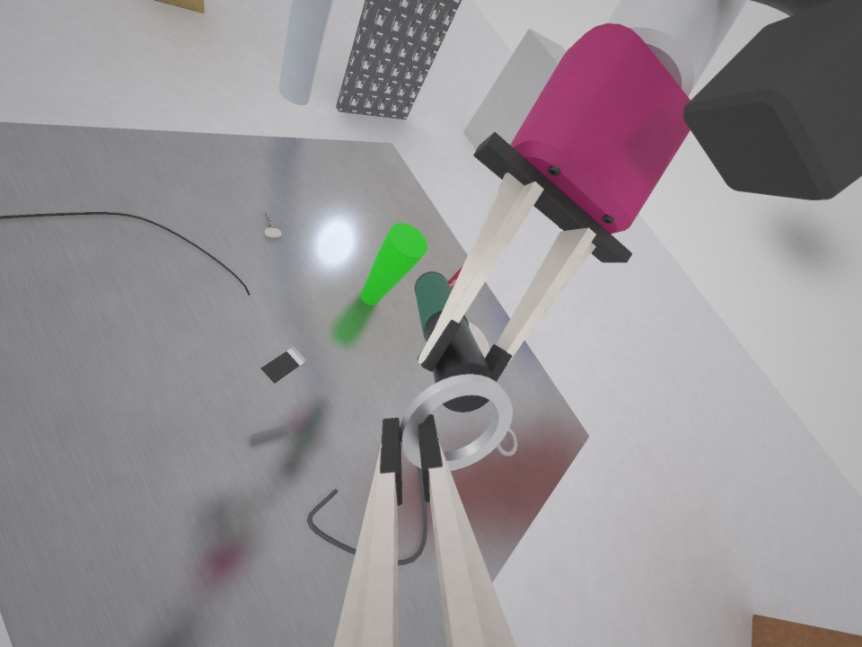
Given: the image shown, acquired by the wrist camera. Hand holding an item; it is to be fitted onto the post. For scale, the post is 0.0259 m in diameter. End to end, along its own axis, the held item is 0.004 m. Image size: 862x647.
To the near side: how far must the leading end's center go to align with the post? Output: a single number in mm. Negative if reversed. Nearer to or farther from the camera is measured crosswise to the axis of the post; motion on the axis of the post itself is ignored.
-2.6

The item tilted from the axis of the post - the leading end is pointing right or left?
Left

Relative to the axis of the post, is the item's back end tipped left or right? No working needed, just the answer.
Right

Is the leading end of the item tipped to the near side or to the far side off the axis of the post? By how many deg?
6° to the near side

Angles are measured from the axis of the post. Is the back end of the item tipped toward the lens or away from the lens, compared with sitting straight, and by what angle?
Away from the lens, 6°
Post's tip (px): (466, 388)
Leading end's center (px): (455, 421)
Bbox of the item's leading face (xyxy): [399, 373, 506, 462]
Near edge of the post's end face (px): (459, 364)
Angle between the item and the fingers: 13°
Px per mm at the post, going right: 2.3
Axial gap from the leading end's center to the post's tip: 19.9 mm
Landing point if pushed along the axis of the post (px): (447, 389)
